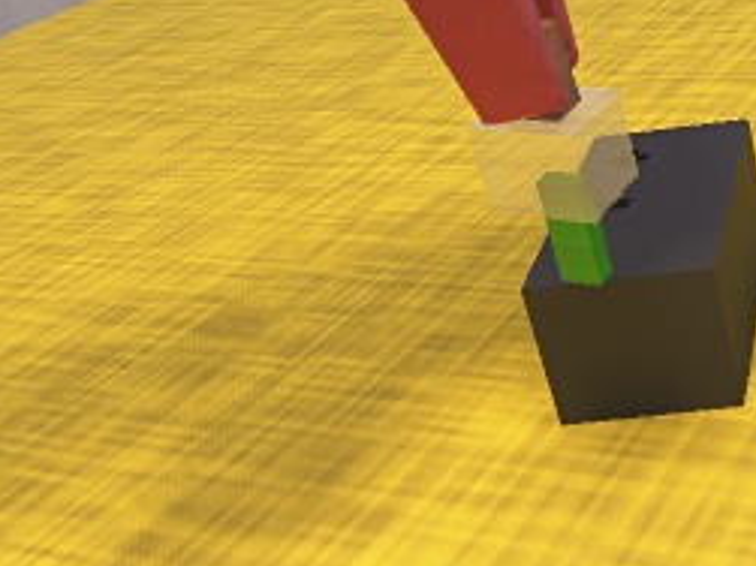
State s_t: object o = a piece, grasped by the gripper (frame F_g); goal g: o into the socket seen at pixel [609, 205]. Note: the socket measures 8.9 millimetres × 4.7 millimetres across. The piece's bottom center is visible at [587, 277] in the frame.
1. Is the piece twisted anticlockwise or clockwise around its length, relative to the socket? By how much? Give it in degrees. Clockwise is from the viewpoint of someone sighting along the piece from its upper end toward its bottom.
Unclear from this view: somewhere between 41.0° clockwise and 10.0° clockwise. A closer look or another angle would help.

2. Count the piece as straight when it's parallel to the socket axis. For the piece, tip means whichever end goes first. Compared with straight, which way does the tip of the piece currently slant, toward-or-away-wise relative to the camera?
Away from the camera

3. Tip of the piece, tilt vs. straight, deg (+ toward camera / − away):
-5.6°

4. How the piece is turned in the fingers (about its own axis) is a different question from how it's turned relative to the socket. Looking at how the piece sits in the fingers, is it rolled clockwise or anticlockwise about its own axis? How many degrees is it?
Can't tell exactly from this view: probably between 29.0° clockwise and 2.0° anticlockwise. I'd look again from closer, or from another side.

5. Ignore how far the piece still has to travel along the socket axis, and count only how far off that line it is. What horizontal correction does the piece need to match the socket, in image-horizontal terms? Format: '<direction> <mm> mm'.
right 8.0 mm

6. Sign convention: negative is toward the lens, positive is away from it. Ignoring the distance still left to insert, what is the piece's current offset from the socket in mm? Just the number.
-30.1

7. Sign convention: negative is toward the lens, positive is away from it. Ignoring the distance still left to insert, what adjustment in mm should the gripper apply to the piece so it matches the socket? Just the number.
30.1
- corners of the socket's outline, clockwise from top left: [591, 202], [632, 197], [628, 207], [587, 212]
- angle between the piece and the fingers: 6.9°

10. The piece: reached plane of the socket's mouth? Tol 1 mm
yes
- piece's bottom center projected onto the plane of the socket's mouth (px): [588, 279]
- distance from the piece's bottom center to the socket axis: 31.1 mm
